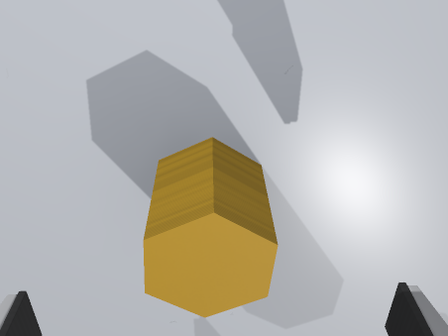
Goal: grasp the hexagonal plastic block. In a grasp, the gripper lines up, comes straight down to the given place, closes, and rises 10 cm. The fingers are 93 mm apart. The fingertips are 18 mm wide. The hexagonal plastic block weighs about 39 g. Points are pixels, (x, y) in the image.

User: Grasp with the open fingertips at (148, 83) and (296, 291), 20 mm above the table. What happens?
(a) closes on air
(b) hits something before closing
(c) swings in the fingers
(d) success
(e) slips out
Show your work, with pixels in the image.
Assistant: Way in: clear.
The fingers overlap it by 18 mm from their tips.
Width at the pads: 35 mm
Once gripped, the pads press on it head-on.
Weight: about 39 g
Center of mass: (208, 222), 12 mm horizontally from the middle of where it's gripped
The pads can hold that.
Answer: d
